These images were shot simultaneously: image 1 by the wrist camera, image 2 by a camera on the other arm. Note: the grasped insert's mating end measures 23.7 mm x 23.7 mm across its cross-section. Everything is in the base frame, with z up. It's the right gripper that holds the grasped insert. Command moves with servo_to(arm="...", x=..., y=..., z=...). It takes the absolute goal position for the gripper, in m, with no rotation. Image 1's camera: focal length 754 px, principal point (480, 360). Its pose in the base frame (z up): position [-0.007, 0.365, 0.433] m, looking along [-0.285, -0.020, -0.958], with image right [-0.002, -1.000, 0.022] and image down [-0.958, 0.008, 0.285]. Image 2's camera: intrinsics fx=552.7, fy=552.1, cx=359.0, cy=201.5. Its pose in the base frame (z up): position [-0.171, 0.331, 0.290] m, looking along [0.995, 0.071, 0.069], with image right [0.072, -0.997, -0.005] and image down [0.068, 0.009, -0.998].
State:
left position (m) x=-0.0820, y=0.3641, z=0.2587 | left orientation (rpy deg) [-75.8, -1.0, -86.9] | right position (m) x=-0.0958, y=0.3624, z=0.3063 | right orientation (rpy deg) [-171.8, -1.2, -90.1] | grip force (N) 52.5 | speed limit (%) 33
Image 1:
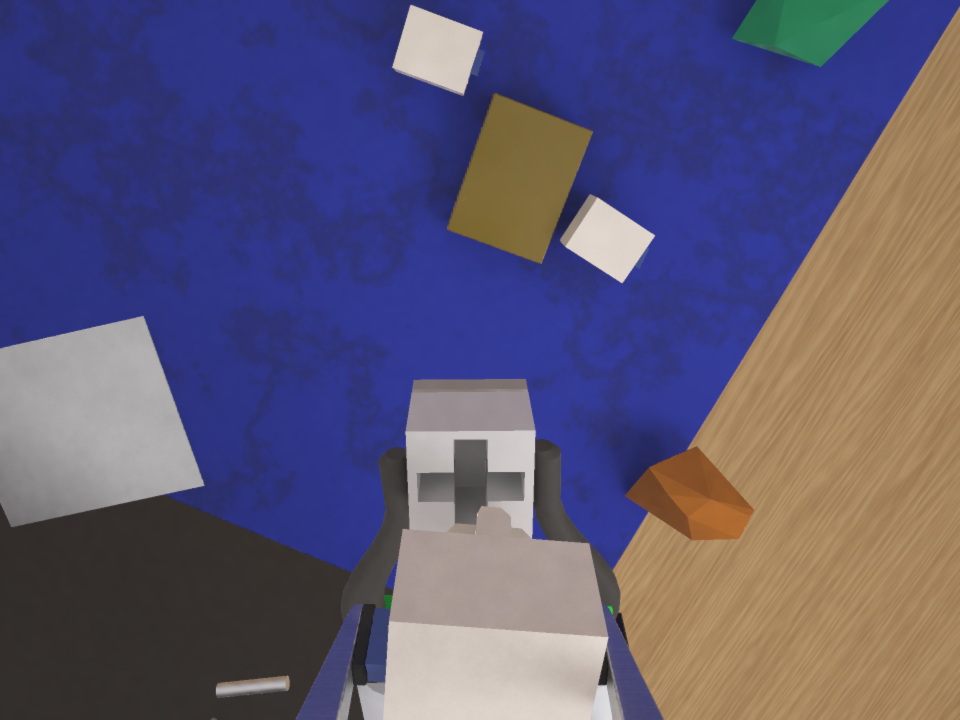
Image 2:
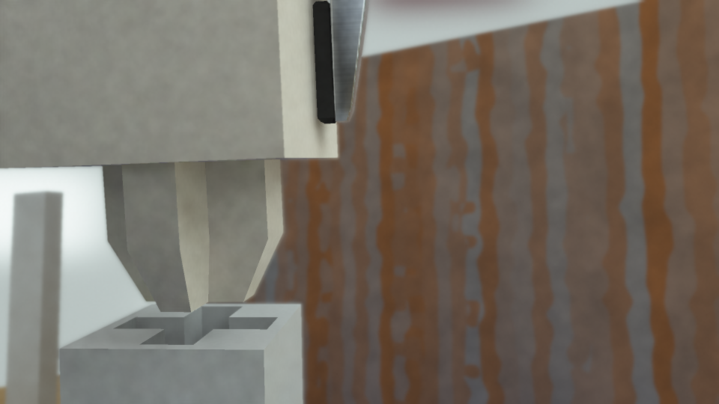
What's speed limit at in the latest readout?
33%
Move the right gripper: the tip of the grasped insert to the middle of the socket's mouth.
servo_to(arm="right", x=-0.0866, y=0.3661, z=0.3014)
